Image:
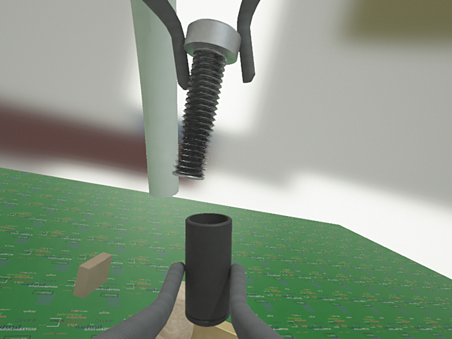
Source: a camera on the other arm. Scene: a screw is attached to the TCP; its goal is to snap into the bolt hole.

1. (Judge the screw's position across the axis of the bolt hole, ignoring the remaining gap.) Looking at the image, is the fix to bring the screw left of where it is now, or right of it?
The fix is to bring it right.
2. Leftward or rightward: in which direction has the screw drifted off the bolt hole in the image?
Leftward
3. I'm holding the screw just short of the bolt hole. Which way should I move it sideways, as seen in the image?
Right.
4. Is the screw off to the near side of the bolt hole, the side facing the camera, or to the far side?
far
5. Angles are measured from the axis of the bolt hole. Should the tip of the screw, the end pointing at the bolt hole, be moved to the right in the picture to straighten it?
Yes
